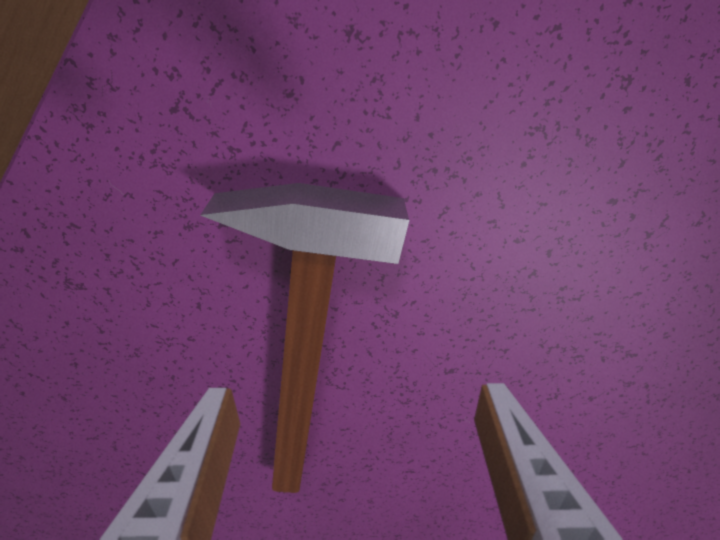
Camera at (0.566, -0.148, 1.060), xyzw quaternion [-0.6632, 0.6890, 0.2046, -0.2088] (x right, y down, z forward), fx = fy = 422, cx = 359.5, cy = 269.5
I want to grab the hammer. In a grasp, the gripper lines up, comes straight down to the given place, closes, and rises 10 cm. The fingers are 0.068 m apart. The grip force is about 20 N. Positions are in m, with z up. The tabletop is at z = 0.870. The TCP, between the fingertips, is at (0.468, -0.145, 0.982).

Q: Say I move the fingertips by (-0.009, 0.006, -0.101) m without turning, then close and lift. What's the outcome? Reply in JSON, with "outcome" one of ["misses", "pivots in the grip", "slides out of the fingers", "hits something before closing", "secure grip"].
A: {"outcome": "secure grip"}

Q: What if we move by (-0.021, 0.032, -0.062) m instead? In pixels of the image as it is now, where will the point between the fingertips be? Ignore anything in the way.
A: (283, 319)

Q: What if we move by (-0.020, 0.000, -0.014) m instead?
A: (359, 410)
